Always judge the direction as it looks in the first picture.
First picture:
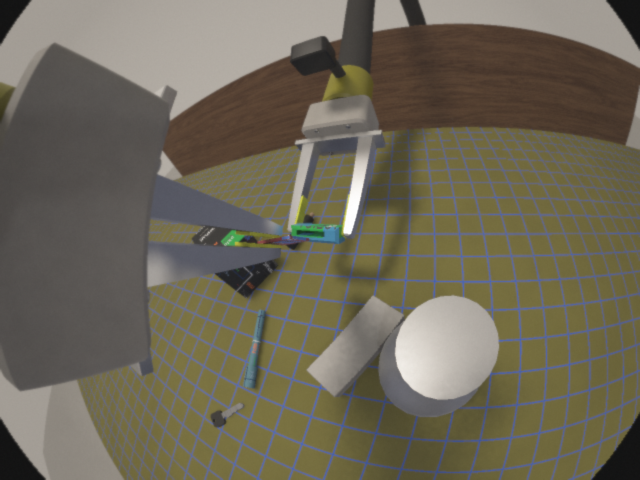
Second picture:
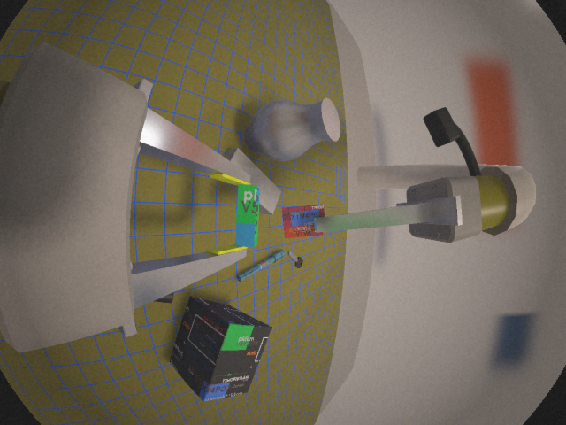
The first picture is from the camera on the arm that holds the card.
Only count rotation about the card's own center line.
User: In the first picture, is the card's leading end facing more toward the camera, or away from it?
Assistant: away

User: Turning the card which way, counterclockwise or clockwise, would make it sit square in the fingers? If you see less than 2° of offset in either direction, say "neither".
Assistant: clockwise
